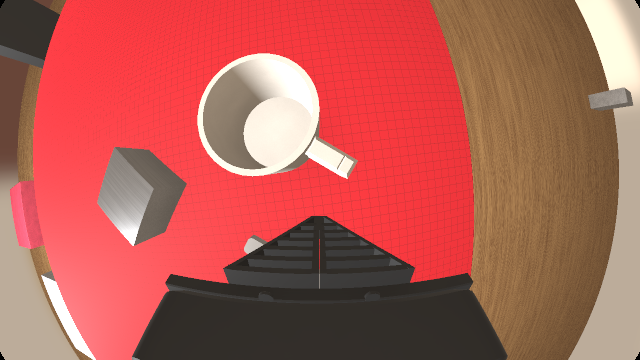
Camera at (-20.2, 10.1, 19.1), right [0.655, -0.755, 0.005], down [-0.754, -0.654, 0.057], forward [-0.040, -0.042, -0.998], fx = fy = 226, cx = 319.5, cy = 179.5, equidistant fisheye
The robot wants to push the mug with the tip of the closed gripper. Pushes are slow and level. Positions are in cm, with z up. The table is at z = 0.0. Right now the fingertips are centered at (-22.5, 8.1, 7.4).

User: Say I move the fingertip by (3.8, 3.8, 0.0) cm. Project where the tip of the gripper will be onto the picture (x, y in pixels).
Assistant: (312, 122)

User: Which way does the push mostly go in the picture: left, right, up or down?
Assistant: up

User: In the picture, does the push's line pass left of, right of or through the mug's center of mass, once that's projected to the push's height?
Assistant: Right of it

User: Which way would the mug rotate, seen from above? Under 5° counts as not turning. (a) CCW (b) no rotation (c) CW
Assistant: a
